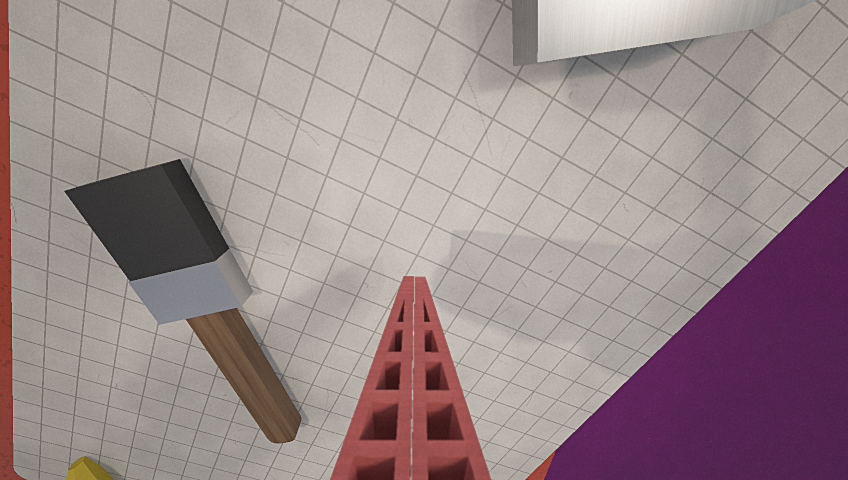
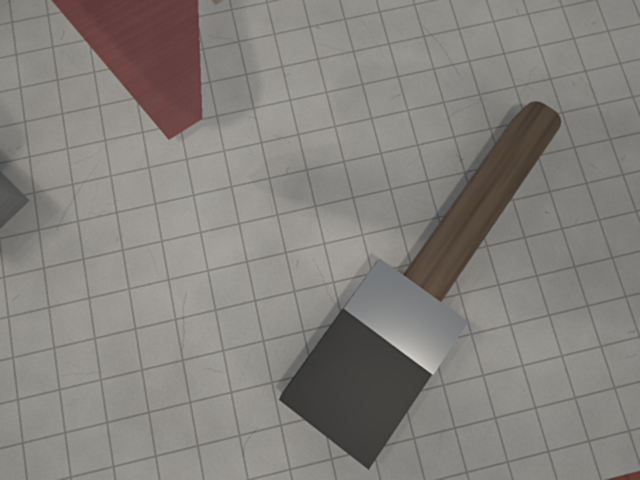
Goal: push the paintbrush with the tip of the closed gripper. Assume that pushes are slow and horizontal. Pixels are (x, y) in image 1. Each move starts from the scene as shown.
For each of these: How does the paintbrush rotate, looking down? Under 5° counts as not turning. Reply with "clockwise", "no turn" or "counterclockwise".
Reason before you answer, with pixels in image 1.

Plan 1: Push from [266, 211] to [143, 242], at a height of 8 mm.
Center of mass: [206, 305]
Looking along the push, its line passes 40 mm right of the center of mass.
Pushing on the right turns it counterclockwise.
Answer: counterclockwise

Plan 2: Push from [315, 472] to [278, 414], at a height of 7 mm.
Center of mass: [206, 305]
Looking along the push, its line passes 2 mm right of the center of mass.
That leaves almost no lever to turn it.
Answer: no turn

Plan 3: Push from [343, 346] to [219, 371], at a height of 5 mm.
Center of mass: [206, 305]
Looking along the push, its line passes 44 mm left of the center of mass.
Pushing on the left turns it clockwise.
Answer: clockwise

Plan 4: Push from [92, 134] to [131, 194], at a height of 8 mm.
Center of mass: [206, 305]
The line of the push goes through the center of mass.
That leaves almost no lever to turn it.
Answer: no turn

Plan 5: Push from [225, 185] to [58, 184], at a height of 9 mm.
Center of mass: [206, 305]
Looking along the push, its line passes 64 mm right of the center of mass.
Pushing on the right turns it counterclockwise.
Answer: counterclockwise

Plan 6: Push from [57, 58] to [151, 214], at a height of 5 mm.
Center of mass: [206, 305]
Looking along the push, its line passes 1 mm right of the center of mass.
That leaves almost no lever to turn it.
Answer: no turn

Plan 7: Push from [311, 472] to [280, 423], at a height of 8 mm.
Center of mass: [206, 305]
The line of the push goes through the center of mass.
That leaves almost no lever to turn it.
Answer: no turn
